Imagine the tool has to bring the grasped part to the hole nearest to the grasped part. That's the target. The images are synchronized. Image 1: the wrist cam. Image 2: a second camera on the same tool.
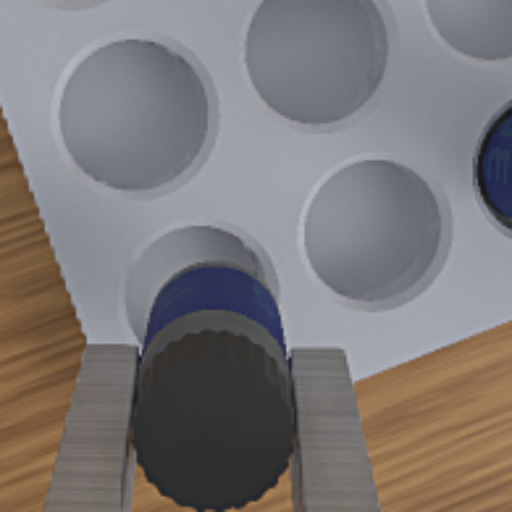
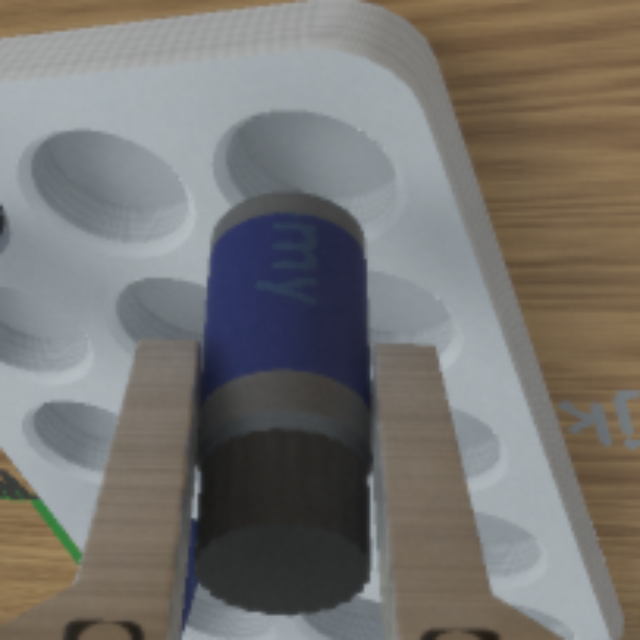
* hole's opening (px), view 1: (199, 299)
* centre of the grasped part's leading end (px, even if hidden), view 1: (215, 321)
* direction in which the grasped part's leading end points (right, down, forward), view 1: [0.03, -0.22, 0.98]
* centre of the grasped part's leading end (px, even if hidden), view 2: (288, 235)
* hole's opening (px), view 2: (308, 182)
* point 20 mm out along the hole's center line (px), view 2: (273, 294)
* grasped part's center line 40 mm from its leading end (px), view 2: (283, 494)
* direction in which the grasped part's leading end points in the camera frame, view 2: [0.03, -0.73, 0.69]
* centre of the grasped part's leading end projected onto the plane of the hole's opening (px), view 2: (306, 176)
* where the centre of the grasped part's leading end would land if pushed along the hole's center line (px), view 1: (201, 306)
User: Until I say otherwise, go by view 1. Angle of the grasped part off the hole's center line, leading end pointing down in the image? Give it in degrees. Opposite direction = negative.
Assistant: -3
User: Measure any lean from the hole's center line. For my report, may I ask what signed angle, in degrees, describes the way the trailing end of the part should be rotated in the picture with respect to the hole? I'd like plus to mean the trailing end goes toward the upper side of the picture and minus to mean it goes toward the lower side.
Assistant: +3°
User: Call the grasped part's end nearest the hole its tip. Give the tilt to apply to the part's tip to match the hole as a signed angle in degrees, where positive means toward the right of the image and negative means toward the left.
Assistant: -12°
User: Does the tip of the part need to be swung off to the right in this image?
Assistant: No.
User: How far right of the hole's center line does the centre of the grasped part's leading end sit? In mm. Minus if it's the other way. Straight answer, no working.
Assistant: 0.3
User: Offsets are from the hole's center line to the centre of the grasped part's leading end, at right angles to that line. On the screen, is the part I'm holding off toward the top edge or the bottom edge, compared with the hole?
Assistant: bottom
